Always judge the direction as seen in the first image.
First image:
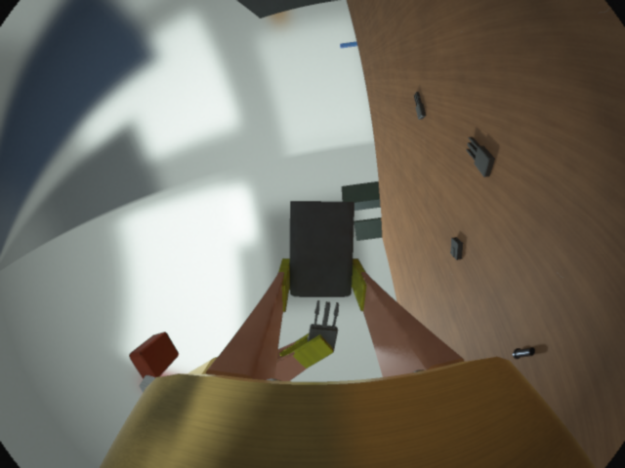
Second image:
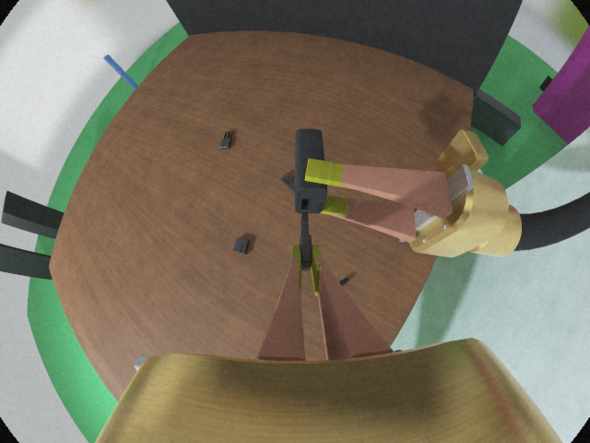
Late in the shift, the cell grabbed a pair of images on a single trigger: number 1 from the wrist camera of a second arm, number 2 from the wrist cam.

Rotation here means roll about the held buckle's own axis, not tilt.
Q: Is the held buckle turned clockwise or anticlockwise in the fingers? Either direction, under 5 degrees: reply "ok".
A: ok
